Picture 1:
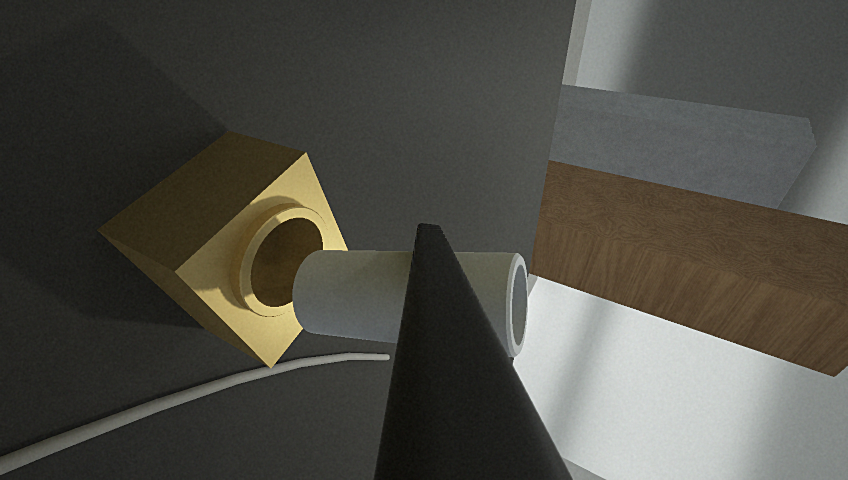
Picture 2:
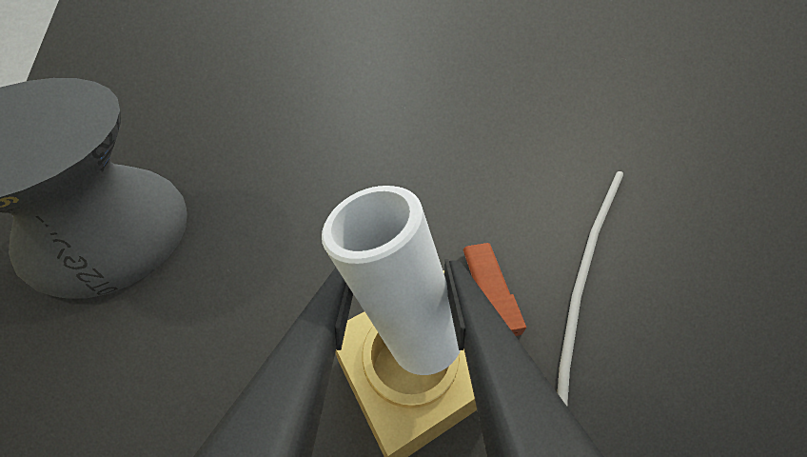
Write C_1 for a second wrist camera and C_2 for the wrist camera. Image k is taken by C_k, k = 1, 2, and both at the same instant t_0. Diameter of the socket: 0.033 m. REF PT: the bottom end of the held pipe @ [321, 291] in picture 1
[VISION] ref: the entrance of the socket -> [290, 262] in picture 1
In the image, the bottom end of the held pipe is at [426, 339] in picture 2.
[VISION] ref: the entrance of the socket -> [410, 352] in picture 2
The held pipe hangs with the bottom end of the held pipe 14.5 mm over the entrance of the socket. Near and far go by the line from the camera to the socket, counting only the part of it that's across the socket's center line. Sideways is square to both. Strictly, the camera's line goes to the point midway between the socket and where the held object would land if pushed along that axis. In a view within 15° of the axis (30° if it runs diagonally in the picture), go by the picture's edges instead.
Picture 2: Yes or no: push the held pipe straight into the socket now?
No. Tilt the held pipe's rear end 17° to the right and 4° toward the viewer, pivoting on its tip. Move the held pipe 5.7 mm to the left. Then push it straight in.
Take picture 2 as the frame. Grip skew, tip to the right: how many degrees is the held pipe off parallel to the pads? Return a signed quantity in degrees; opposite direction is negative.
16
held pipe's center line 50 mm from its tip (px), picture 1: [460, 300]
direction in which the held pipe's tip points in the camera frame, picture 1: [-0.91, 0.00, 0.40]
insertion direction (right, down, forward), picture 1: [-0.86, -0.30, 0.41]
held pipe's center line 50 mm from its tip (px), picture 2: [388, 258]
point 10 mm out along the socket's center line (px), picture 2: [411, 343]
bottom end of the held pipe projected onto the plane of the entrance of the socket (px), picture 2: [424, 352]
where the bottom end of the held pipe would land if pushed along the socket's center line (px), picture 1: [290, 277]
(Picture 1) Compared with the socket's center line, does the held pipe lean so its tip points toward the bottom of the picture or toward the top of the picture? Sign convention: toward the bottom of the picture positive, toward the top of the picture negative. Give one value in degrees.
17
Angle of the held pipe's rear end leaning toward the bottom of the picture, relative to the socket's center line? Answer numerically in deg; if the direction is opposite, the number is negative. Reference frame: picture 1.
-17
